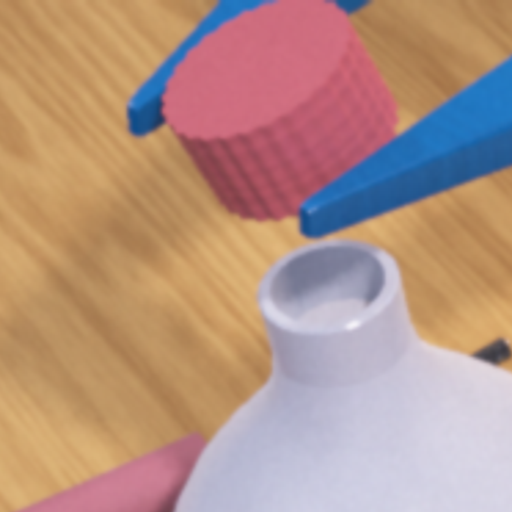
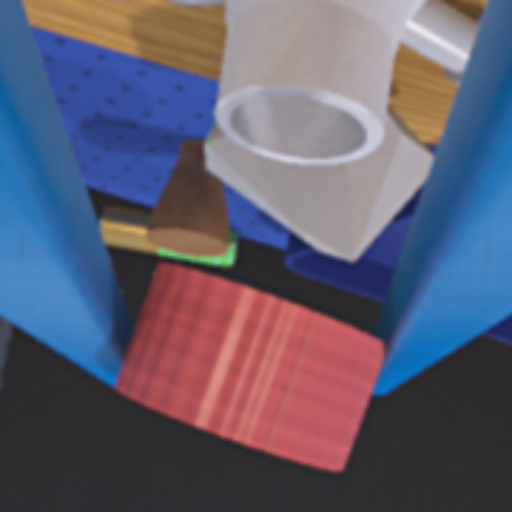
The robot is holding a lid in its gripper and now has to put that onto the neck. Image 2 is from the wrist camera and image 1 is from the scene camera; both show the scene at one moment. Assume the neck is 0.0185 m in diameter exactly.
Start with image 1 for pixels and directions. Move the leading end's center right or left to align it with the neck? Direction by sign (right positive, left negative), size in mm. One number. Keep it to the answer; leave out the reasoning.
-1.6
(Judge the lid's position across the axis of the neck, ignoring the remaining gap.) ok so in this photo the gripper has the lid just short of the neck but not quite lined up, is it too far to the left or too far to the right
too far to the right
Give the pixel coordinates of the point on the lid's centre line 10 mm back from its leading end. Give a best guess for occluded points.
(269, 89)
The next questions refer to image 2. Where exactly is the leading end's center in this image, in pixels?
(273, 306)
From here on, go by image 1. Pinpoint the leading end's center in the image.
(306, 150)
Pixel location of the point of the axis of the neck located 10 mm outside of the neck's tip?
(312, 223)
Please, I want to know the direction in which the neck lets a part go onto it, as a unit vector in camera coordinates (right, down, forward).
[0.07, 0.66, 0.75]
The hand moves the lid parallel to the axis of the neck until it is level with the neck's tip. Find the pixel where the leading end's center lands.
(338, 276)
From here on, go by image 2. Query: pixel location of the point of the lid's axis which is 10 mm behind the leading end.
(240, 396)
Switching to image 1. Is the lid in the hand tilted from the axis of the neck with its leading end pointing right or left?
Right
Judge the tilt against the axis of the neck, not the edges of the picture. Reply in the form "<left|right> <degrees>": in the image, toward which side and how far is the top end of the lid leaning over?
left 15.4
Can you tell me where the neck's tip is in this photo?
(327, 284)
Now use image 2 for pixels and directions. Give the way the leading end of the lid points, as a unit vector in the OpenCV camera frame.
[0.34, -0.94, -0.05]
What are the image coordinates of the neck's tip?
(298, 129)
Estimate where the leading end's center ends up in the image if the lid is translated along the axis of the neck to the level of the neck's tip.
(300, 122)
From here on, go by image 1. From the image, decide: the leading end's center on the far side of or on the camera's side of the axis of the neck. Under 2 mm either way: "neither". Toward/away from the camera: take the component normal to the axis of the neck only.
neither
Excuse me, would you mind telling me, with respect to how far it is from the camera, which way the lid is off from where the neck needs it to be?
Too far from the camera
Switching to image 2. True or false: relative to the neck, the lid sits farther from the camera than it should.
False
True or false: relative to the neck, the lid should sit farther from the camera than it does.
True
